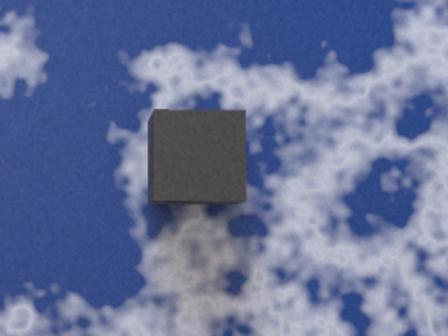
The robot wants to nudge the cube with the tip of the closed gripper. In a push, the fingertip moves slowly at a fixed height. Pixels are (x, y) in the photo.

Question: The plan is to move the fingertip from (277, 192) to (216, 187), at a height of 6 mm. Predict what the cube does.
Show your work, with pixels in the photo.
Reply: In the photo, it goes mostly left.
The center of mass is at (194, 159).
The push's line passes below the center of mass.
Pushing left, below the center of mass, turns it clockwise.
Answer: It slides, and turns clockwise by about 30° (seen from above).
